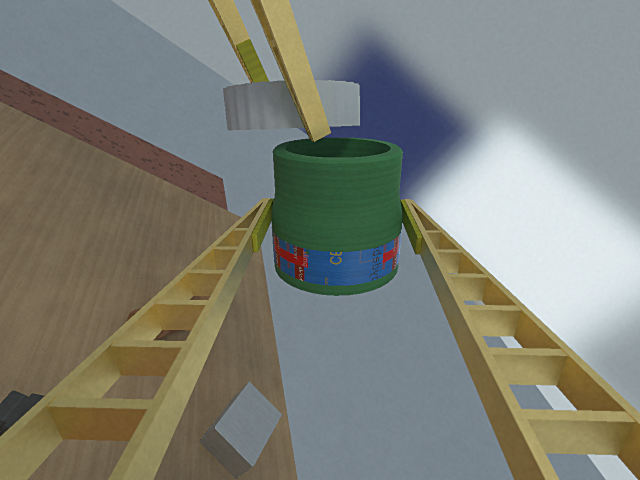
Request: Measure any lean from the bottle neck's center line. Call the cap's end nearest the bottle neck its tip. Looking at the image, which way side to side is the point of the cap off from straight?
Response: Right
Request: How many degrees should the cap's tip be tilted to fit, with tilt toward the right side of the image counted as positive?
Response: -2°
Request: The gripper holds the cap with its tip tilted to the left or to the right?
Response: The tip is tilted to the right.
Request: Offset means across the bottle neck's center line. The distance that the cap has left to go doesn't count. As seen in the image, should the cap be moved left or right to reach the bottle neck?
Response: Right
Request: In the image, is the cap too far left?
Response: Yes
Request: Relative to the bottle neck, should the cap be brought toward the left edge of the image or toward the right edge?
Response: It should be brought toward the right edge.
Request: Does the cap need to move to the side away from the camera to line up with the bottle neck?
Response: No
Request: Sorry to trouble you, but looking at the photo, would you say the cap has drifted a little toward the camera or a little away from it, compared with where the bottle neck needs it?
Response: away
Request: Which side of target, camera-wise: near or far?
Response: Far.
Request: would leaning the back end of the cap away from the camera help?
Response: no
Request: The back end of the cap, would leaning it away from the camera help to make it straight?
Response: No
